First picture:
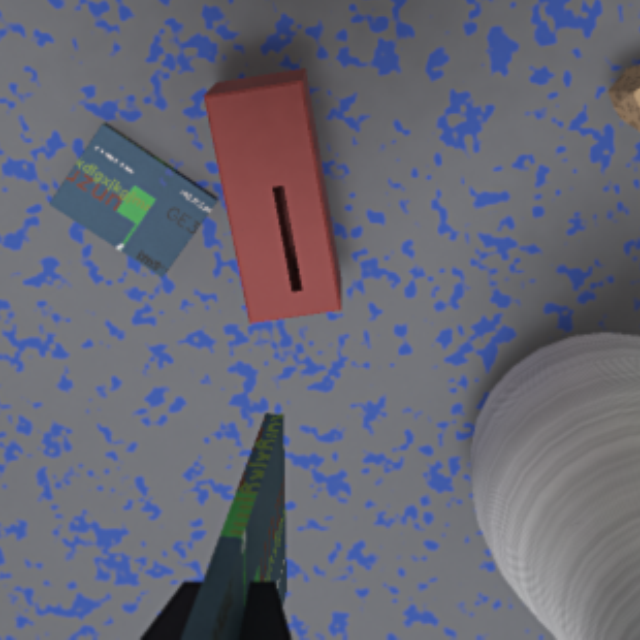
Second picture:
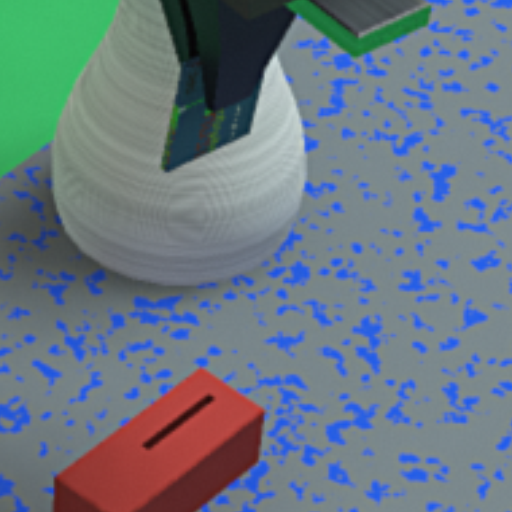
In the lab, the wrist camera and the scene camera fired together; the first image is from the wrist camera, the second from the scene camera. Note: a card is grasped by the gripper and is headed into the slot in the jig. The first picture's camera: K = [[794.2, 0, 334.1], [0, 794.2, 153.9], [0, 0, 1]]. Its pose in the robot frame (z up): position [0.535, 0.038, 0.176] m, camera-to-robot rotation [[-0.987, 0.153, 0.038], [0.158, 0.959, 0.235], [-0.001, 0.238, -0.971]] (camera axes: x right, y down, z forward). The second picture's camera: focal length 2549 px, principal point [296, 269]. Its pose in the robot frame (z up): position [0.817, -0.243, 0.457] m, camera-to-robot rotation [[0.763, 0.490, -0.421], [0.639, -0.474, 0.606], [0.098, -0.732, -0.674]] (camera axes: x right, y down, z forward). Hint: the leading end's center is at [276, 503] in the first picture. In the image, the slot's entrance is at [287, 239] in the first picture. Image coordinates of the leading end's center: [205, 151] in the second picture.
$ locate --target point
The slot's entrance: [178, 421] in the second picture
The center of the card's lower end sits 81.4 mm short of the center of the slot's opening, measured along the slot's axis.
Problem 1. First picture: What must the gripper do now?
Tilt the card's rear end 7 deg right, pivoting on its leading end. Roll it 9 deg counterclockwise, as seen from its rear end. Shift the card 3.8 mm left and 2.8 mm toward the camera. Then guide it straight in.
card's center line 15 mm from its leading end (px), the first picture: [247, 604]
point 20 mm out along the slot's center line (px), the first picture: [281, 275]
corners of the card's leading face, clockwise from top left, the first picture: [265, 412], [284, 413], [287, 589], [270, 587]
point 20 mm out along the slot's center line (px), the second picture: [184, 363]
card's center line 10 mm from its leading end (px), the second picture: [212, 119]
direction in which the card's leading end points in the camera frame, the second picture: [-0.19, 0.66, 0.73]
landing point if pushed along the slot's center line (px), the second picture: [180, 407]
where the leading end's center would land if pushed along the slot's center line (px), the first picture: [303, 254]

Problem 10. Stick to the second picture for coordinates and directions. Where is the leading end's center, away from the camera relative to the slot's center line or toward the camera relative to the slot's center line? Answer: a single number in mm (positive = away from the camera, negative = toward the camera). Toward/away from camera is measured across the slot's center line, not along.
4.7

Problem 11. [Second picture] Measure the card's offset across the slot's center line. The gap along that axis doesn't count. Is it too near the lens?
No
